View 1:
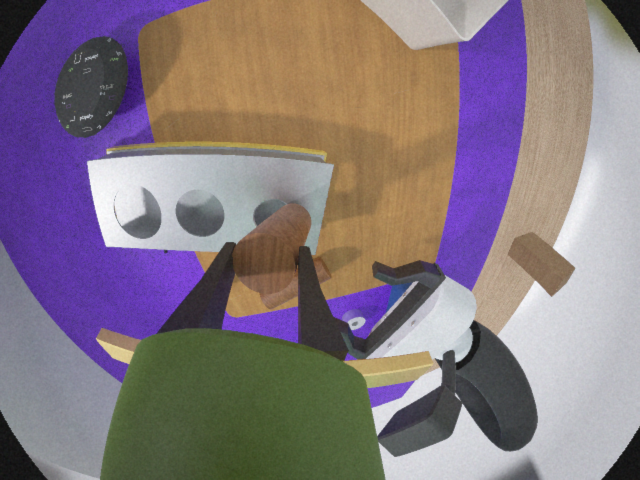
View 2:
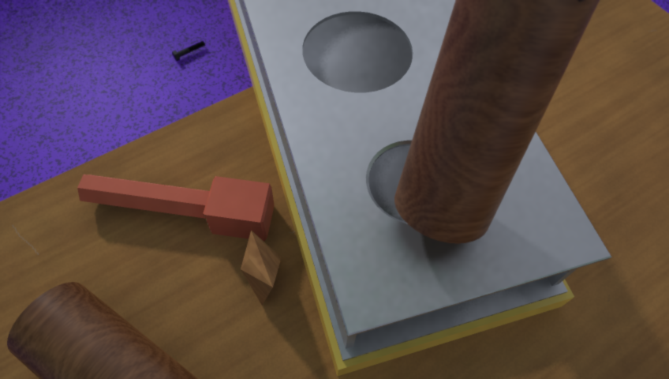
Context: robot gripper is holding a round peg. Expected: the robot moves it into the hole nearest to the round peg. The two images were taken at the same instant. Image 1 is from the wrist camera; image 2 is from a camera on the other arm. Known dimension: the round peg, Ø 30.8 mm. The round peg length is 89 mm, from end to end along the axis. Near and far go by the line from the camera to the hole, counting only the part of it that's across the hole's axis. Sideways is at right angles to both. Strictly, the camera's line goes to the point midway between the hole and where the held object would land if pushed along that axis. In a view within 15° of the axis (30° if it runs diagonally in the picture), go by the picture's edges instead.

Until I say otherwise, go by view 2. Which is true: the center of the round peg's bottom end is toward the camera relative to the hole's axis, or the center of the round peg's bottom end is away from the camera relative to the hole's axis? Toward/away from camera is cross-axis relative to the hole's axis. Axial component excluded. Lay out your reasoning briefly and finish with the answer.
View 2: tip at (441, 208), hole at (415, 180)
View 1: tip at (292, 221), hole at (272, 217)
Let g be the gap along the axis, d the offset away from view 2's camera, and s the offset to the right in view 2
s ≈ 11.4 mm
In view 2 it looks -5.8 mm out along the axis: 0.53 g + 0.84 d - 0.05 s = -5.8
In view 1 it looks 4.9 mm out along the axis: 0.46 g - 0.66 d - 0.6 s = 4.9
Solving: g = 8.7 mm, d = -11.7 mm
So: Toward
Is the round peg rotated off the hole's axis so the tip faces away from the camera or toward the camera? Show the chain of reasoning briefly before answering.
If it were straight, the round peg would be seen about 31° from end-on
It's seen about 52° from end-on
Its tail end leans 52 - 31 = 21° away from the camera, so its tip points toward the camera
So: Toward
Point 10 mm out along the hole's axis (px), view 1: (273, 222)
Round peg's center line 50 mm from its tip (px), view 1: (280, 239)
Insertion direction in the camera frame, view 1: [-0.23, -0.54, 0.81]
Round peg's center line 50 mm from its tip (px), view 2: (498, 64)
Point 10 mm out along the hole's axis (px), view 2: (419, 165)
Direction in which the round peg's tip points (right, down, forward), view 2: [-0.16, 0.76, 0.63]
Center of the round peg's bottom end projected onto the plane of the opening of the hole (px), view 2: (436, 220)
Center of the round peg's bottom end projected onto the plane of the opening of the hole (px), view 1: (291, 217)
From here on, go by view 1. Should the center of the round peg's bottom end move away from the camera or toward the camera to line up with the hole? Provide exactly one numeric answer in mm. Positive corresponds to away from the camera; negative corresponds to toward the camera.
-2.5
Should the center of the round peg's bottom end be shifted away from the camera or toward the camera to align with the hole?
Toward
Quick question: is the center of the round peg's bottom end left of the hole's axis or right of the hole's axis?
Right
